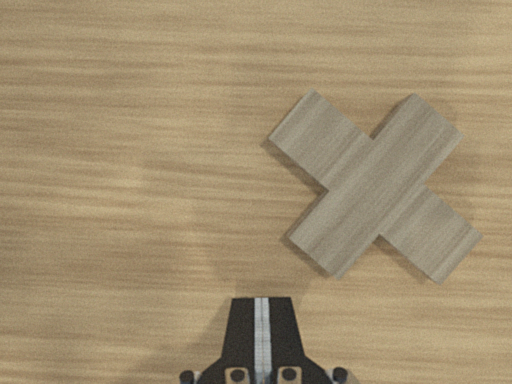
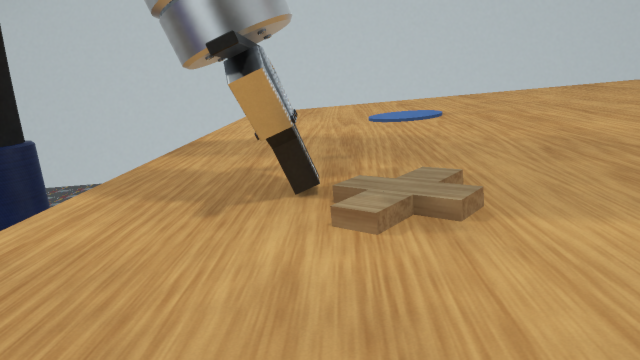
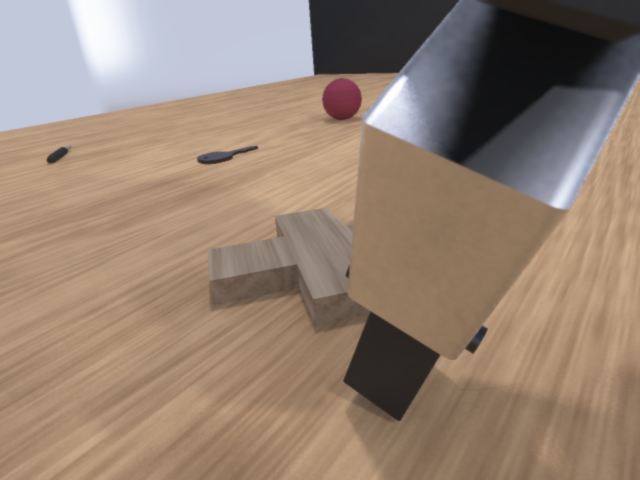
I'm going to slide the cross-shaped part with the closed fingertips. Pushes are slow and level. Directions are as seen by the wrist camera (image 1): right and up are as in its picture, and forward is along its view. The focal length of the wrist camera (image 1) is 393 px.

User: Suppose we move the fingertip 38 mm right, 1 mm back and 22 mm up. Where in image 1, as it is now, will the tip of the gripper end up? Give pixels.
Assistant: [355, 258]

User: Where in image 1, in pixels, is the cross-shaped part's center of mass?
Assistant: [372, 186]

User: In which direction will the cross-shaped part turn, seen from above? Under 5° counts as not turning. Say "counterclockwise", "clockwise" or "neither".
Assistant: counterclockwise
